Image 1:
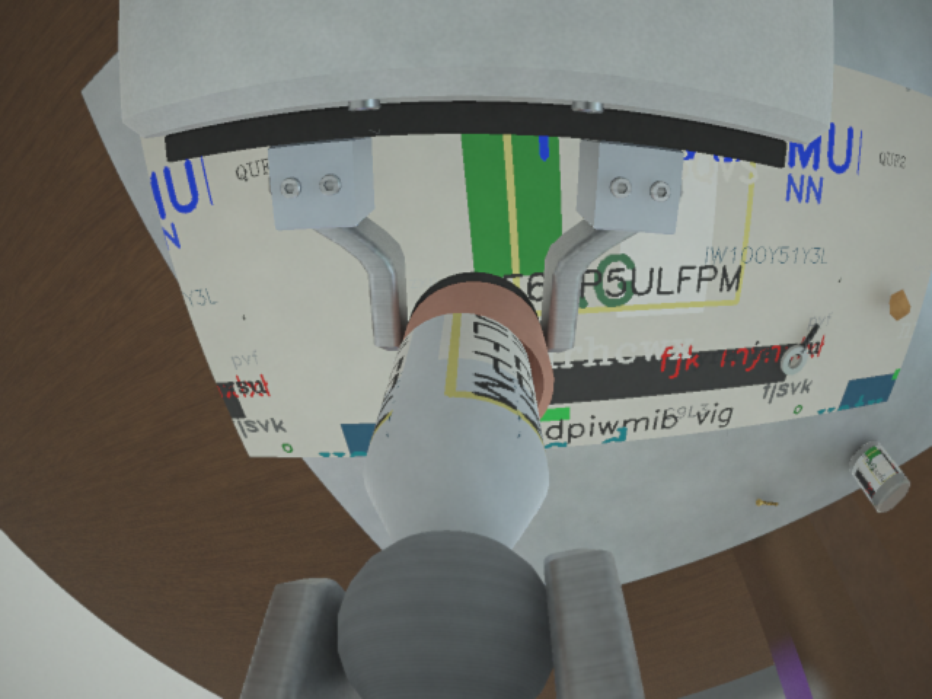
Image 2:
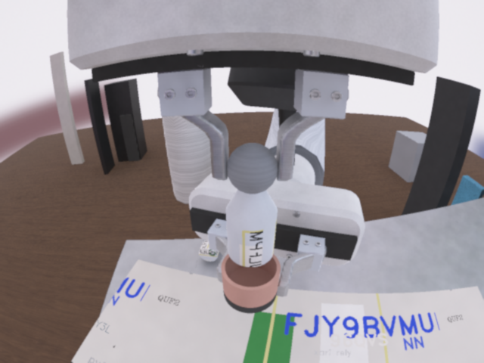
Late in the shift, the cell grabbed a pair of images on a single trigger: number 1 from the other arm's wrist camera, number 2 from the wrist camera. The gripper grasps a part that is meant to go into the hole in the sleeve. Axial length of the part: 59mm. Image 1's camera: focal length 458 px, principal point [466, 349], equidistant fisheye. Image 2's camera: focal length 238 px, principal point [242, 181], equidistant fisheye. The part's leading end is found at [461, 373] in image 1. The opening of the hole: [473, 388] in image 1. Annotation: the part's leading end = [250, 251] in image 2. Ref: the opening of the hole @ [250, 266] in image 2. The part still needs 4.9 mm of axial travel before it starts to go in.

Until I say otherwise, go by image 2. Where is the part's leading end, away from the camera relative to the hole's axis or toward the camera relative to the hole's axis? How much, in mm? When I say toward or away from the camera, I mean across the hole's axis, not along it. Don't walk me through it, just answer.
6.8 mm away
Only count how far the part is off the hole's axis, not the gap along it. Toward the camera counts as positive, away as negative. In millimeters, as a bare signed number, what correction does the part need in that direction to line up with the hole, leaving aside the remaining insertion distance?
6.8
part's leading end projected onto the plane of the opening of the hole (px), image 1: [462, 359]
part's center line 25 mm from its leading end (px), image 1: [456, 474]
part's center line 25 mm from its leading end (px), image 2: [251, 213]
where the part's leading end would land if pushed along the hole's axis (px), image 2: [250, 257]
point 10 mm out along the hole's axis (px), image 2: [251, 253]
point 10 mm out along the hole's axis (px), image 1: [473, 420]
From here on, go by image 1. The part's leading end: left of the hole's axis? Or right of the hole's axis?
left
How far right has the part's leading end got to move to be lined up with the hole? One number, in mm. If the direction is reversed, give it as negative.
2.2
